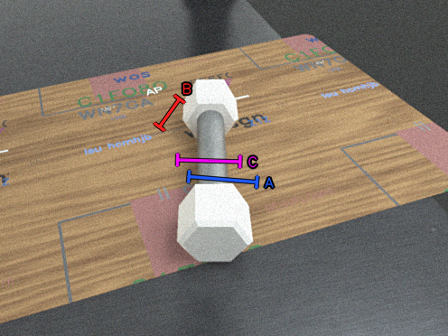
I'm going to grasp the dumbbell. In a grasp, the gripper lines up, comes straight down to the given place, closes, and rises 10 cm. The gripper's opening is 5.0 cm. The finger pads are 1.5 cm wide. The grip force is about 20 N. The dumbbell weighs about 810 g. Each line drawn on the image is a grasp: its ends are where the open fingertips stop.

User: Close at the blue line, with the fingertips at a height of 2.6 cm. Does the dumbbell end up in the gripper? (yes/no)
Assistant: no
